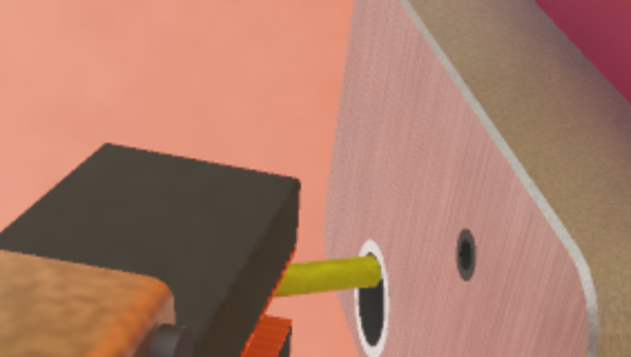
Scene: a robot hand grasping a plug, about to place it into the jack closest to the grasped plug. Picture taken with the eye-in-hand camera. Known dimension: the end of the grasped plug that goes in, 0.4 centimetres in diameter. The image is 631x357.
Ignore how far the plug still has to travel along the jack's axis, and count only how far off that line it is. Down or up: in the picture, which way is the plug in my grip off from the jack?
down
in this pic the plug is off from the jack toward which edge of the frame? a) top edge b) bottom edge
b
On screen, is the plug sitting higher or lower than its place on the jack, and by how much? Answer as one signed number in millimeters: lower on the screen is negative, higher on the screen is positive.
-2 mm
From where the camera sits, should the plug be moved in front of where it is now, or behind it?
behind
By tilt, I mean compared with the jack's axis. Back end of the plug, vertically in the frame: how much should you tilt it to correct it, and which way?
5°, up
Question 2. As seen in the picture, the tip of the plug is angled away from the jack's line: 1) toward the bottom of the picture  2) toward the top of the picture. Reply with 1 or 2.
2
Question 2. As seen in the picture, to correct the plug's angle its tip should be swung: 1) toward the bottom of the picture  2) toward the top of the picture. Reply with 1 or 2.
1
